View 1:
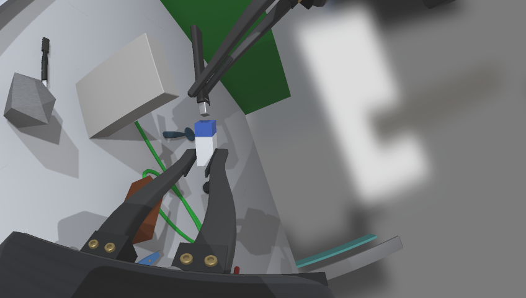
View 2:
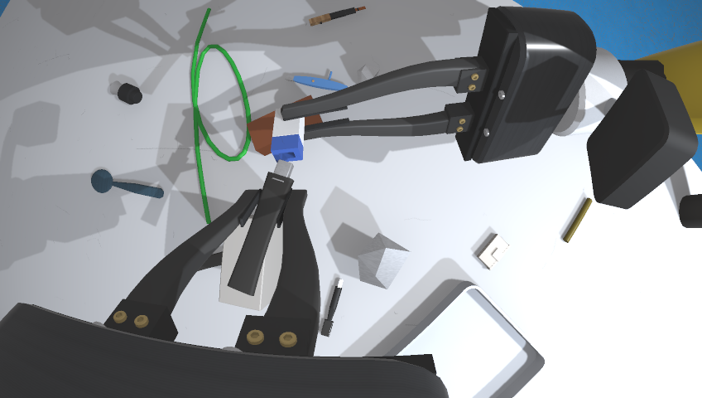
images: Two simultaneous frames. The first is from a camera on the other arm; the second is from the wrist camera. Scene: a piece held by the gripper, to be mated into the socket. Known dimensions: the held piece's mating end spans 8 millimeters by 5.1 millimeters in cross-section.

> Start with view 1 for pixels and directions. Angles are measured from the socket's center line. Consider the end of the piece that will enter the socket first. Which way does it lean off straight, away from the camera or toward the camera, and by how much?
Toward the camera, 23°

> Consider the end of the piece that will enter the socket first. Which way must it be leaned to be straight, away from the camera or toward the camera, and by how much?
Away from the camera, 23°

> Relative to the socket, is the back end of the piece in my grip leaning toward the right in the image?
No

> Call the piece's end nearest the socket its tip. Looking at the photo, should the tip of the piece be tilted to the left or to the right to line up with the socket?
To the left.
